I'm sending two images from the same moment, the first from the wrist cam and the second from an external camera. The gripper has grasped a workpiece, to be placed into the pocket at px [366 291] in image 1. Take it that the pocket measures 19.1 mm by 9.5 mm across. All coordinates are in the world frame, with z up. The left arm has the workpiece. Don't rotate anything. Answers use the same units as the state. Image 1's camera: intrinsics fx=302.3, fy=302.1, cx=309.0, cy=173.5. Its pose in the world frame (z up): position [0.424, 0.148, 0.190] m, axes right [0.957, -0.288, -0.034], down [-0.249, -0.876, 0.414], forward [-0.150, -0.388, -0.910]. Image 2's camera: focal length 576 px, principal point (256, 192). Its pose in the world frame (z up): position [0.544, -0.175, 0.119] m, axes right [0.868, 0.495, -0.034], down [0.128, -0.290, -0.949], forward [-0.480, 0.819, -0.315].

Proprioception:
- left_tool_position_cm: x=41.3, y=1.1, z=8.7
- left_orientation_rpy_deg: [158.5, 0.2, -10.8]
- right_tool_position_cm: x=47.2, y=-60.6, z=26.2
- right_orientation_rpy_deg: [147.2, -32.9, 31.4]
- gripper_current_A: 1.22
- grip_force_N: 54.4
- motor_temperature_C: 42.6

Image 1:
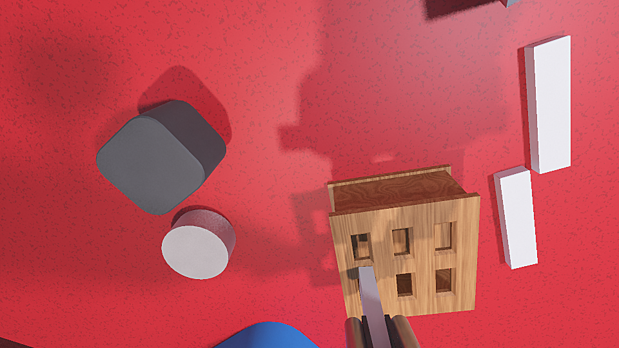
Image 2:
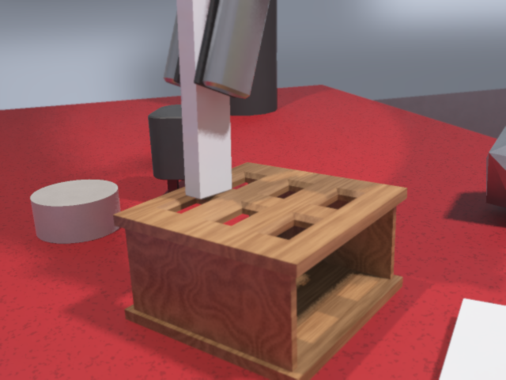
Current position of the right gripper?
x=47.2, y=-60.6, z=26.2
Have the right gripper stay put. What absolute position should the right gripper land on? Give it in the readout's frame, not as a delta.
x=47.2, y=-60.6, z=26.2
